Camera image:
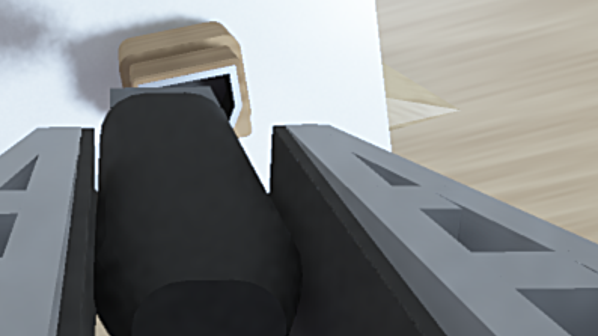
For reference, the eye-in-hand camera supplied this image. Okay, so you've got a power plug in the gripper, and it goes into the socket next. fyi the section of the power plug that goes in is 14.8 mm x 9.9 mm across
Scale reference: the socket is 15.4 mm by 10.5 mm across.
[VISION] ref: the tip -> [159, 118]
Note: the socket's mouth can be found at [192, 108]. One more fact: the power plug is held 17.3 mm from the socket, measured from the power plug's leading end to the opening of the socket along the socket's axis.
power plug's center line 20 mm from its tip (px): [173, 178]
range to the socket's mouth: 11.0 cm
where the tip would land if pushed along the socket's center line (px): [151, 84]

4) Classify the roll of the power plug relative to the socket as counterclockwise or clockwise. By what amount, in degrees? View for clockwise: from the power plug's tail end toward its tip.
11° clockwise

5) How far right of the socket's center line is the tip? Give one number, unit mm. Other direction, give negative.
-5.7

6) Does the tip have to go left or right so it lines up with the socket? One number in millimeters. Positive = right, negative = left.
5.7

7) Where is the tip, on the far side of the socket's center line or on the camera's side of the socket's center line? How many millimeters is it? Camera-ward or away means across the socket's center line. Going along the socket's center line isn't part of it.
6.7 mm to the camera's side

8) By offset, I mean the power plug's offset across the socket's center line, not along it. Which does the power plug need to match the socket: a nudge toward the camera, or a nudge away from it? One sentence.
It needs a nudge away from the camera.
